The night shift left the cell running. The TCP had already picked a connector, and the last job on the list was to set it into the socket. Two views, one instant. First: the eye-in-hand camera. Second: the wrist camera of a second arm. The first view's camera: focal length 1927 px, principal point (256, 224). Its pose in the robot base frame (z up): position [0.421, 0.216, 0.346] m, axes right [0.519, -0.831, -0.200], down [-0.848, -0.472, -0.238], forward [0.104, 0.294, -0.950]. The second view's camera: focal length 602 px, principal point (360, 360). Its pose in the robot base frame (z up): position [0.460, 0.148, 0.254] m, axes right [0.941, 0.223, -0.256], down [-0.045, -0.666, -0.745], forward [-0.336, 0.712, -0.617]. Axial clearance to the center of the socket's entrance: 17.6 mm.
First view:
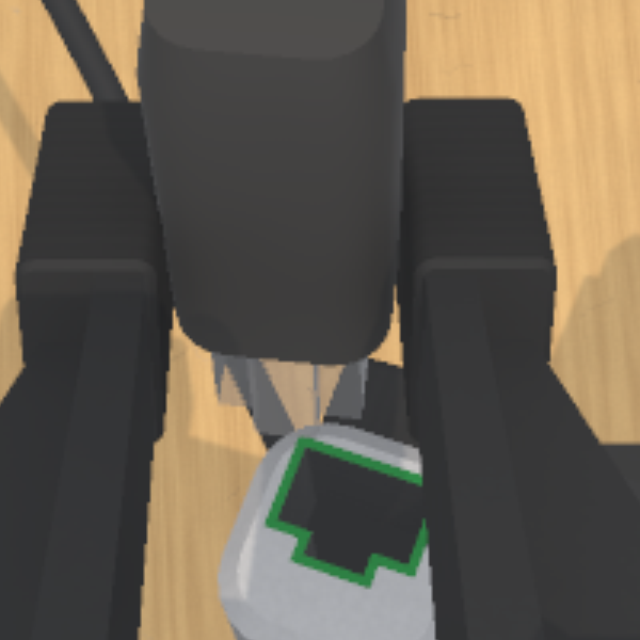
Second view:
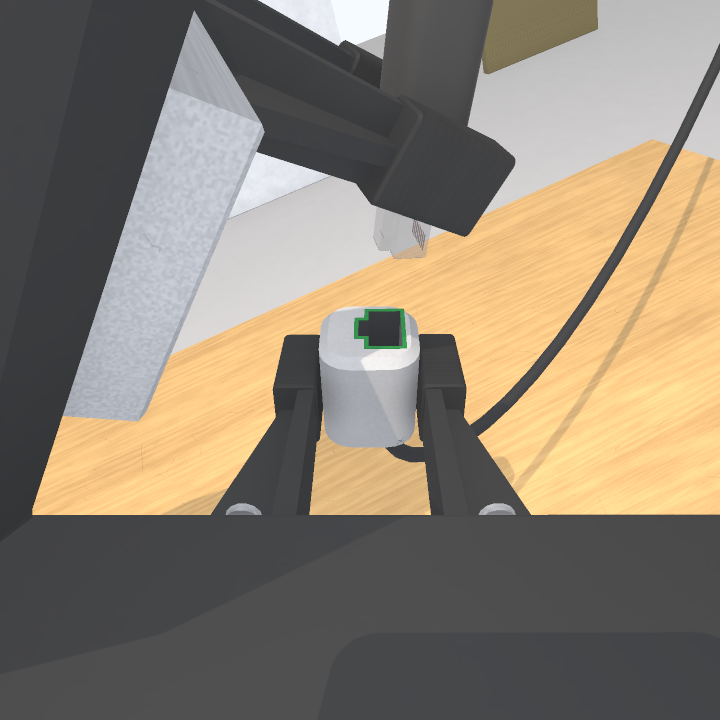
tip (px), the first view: (294, 376)
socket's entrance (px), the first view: (355, 505)
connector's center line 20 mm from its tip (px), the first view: (286, 248)
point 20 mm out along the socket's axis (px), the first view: (344, 423)
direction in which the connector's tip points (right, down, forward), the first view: [0.05, 0.53, 0.84]
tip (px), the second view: (401, 243)
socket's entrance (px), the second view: (384, 328)
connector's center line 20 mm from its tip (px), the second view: (416, 148)
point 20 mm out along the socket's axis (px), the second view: (386, 247)
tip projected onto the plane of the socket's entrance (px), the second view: (399, 312)
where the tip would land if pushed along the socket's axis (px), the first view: (309, 451)
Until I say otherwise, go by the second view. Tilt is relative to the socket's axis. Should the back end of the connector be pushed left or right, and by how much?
Left, 6°
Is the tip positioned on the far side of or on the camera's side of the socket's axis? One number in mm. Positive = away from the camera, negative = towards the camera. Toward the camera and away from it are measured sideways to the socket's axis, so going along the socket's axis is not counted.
+5.8
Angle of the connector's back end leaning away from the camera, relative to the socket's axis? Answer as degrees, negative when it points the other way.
0
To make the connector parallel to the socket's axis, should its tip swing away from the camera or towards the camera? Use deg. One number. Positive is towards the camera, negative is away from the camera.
0
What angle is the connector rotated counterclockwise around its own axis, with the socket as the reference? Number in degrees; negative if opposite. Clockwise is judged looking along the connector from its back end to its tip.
+14
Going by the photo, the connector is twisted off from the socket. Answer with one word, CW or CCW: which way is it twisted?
CCW
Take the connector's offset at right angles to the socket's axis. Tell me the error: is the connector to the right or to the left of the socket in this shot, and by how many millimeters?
To the right, 3.1 millimeters
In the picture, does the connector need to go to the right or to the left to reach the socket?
It needs to go to the left.
